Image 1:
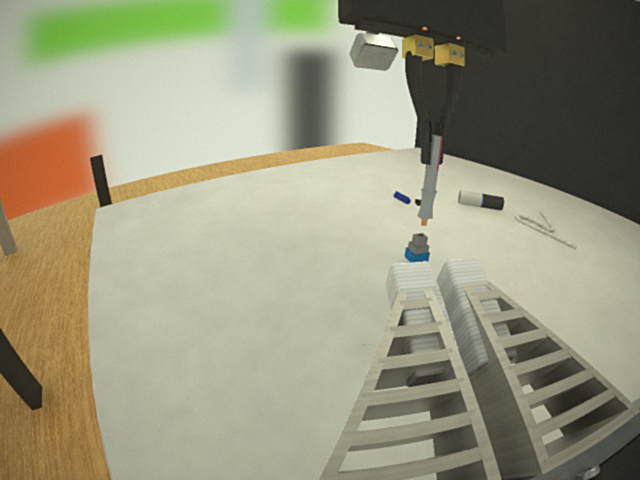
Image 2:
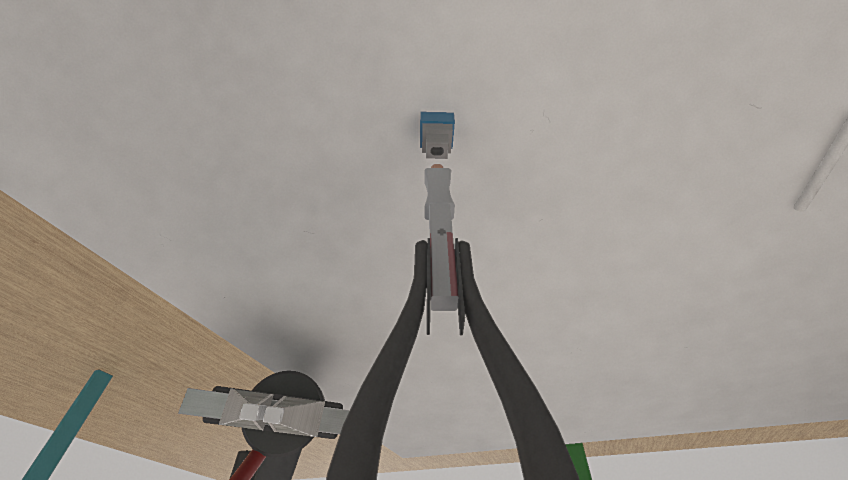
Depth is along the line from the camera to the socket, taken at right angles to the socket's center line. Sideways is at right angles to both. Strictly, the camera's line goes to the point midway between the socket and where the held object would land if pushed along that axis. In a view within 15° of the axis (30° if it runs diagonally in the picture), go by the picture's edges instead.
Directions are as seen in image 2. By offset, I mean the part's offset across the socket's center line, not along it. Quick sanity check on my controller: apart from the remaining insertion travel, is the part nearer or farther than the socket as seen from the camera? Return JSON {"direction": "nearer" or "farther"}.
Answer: {"direction": "farther"}
